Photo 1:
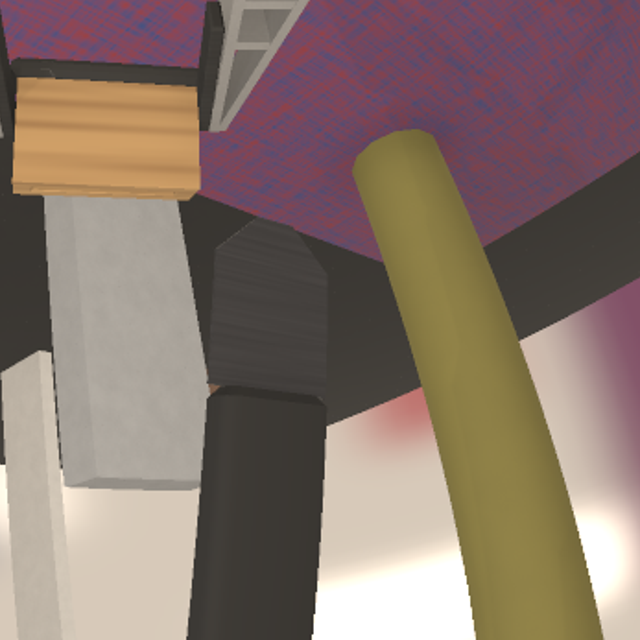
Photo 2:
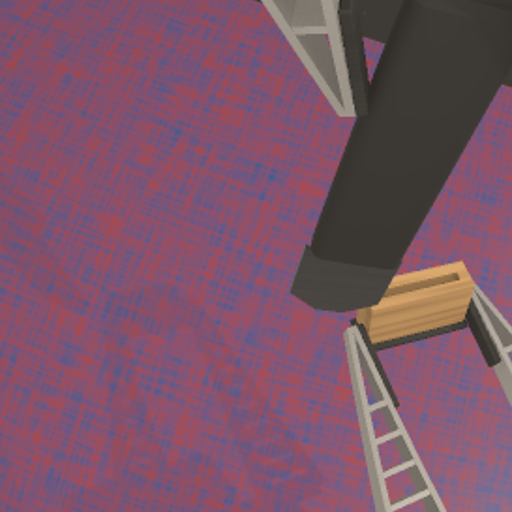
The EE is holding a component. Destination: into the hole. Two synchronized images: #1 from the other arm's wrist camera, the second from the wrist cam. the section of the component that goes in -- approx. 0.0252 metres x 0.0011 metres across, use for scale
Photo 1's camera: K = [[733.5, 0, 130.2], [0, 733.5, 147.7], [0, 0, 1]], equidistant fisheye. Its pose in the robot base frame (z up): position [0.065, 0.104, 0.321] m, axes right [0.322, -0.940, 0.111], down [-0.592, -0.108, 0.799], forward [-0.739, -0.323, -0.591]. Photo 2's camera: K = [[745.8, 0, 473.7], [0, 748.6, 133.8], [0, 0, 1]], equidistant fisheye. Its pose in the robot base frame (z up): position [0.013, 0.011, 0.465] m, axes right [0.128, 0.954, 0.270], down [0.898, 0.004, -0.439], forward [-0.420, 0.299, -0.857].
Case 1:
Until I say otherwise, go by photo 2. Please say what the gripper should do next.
Tilt the component's tail end 10 deg left and 6 deg to the far side, pivoting on its tip. Twist it 18 deg counterclockwise, as seen from its tail end. Move the component 25.4 mm right and 19.4 mm to the far side. Then slide it straight in.

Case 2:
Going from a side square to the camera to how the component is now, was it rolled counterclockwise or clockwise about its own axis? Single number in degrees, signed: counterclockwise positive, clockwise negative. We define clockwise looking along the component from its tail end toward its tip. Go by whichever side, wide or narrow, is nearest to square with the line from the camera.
20

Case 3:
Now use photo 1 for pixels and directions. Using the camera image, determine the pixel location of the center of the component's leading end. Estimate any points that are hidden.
(274, 222)

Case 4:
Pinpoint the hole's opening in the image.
(104, 191)

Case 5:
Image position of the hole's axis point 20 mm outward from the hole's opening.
(102, 298)

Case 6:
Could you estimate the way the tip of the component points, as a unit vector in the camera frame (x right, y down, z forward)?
[0.09, -0.89, 0.44]

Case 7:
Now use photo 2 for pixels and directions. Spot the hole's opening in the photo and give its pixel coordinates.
(419, 284)

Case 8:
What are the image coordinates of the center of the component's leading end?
(328, 310)

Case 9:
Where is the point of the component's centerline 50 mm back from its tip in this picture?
(372, 214)

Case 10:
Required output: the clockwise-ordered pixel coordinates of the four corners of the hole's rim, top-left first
(376, 290), (456, 271), (460, 279), (379, 298)

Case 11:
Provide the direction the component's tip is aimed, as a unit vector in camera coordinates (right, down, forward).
[-0.36, 0.63, 0.69]

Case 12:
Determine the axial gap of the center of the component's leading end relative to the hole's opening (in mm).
5.9 mm

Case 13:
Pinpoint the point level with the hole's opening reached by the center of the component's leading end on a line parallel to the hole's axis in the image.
(327, 321)

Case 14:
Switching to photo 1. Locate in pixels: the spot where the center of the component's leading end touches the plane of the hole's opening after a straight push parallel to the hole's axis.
(273, 191)
